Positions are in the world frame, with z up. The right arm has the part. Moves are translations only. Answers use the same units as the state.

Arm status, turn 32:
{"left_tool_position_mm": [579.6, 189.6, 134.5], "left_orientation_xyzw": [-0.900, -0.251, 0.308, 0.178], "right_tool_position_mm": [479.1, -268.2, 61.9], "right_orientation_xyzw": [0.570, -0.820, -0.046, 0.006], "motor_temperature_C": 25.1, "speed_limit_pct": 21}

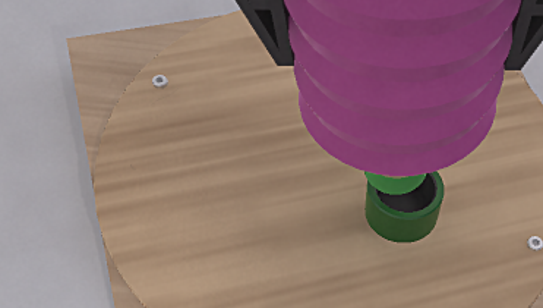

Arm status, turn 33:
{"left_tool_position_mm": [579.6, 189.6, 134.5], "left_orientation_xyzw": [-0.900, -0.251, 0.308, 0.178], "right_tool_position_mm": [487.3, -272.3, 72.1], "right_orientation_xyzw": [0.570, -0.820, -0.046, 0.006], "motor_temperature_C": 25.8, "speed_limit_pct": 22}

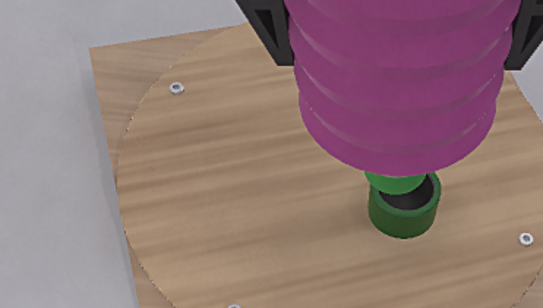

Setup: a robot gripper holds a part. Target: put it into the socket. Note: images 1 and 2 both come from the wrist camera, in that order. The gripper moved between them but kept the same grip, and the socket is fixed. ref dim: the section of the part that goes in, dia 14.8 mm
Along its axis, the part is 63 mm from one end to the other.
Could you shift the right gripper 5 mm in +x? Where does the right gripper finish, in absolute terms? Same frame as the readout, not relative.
[492.3, -272.3, 72.1]
